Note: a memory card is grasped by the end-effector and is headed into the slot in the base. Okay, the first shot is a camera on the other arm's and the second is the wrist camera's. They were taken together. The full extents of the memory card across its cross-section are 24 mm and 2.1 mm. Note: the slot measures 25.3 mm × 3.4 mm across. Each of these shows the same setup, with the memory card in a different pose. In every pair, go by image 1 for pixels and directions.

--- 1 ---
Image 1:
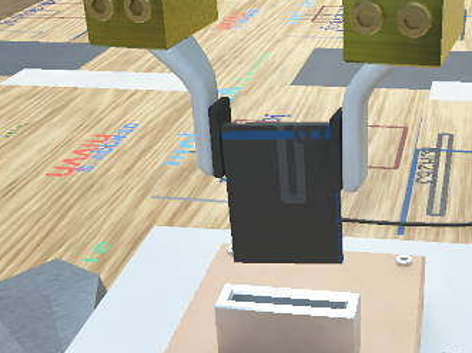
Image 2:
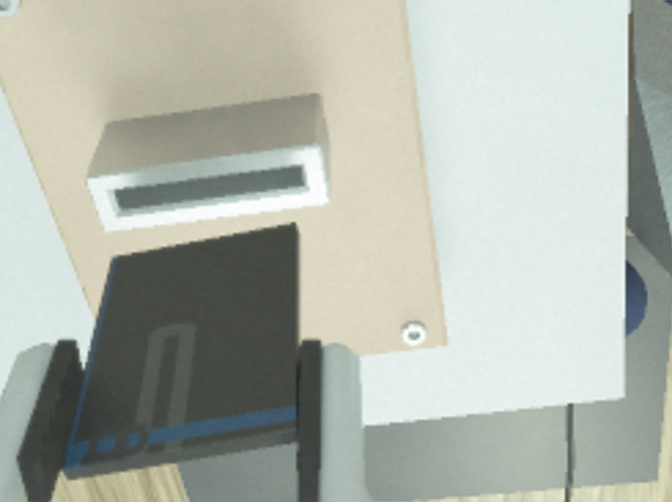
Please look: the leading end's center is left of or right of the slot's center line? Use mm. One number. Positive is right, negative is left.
0.6

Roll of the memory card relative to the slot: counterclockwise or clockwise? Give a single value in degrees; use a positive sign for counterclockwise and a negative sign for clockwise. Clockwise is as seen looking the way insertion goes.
3

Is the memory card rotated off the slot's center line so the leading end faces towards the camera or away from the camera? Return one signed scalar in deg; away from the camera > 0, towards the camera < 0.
-2

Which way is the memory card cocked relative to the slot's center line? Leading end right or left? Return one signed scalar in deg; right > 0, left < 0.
1

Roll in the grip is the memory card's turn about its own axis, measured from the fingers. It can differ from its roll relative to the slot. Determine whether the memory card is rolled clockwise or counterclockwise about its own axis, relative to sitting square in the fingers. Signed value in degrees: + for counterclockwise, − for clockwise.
12

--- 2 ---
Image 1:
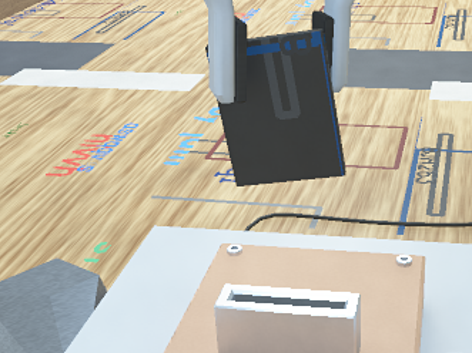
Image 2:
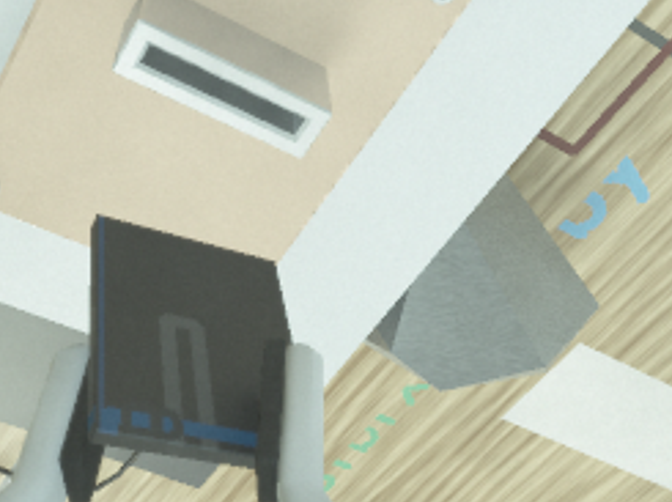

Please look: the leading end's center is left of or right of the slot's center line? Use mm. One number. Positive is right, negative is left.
1.8

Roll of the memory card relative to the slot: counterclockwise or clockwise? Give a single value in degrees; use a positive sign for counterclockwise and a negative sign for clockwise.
3

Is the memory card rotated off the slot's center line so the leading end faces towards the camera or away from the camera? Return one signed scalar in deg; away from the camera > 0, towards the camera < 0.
1

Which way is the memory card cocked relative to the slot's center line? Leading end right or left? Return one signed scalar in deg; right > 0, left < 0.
8

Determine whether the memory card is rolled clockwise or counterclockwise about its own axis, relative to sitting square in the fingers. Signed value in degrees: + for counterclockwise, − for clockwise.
-28

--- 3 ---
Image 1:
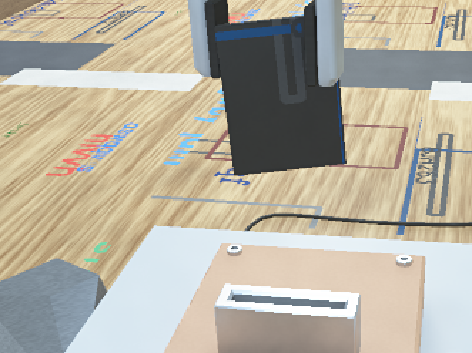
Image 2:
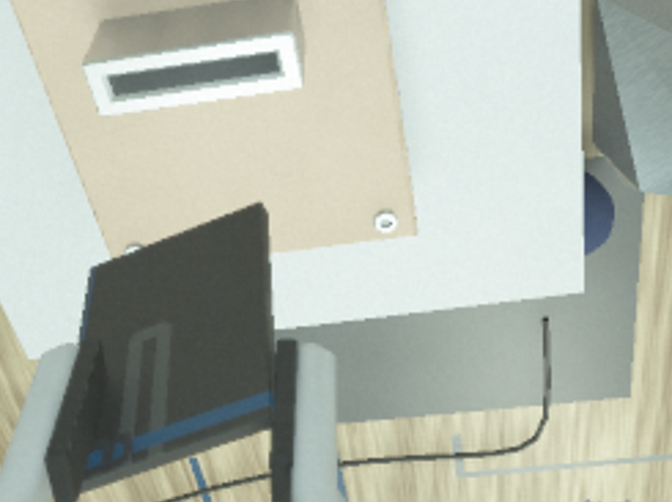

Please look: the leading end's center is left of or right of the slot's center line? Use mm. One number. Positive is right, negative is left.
1.7

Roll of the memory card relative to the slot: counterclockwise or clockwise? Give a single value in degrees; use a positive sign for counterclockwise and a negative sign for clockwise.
14

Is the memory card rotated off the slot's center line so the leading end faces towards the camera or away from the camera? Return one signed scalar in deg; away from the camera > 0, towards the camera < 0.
-4

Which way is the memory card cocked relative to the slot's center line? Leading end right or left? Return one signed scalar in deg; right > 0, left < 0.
4

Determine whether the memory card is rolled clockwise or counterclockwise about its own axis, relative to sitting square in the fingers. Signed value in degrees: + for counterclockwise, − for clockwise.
23

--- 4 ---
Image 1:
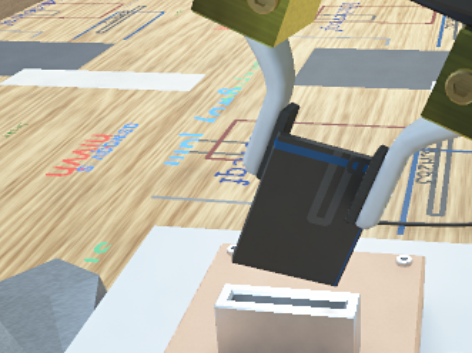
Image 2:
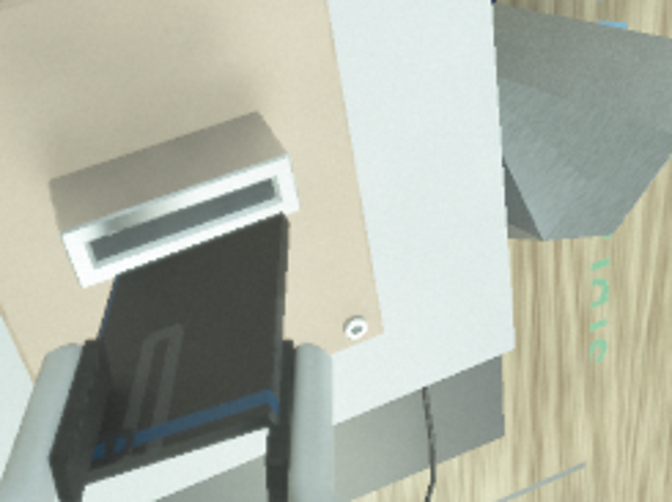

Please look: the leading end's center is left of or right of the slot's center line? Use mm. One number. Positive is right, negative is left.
-0.4

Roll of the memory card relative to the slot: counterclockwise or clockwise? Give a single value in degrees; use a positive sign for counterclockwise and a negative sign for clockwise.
16

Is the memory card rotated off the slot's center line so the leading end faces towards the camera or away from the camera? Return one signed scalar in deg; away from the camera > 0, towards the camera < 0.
5

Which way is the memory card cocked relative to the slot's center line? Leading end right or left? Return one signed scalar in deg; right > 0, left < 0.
-21

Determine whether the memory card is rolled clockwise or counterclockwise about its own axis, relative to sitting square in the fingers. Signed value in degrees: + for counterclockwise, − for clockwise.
25

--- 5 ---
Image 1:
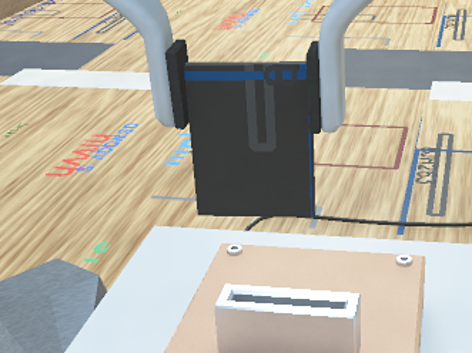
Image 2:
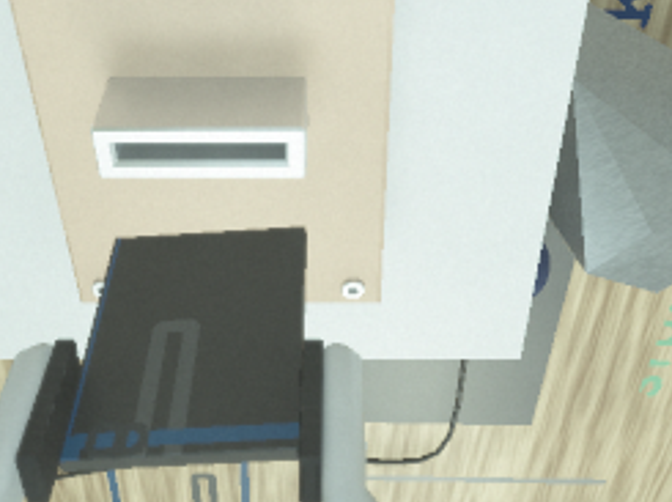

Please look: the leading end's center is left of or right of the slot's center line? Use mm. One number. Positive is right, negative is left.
-5.6

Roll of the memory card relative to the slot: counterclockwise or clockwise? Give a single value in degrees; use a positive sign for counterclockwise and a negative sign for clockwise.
5

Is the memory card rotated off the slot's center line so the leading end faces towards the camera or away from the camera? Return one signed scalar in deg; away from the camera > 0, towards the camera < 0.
0

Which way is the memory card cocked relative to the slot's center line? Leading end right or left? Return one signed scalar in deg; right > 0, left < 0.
0

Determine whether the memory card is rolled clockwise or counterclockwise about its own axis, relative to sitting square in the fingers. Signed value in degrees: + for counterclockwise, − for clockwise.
5
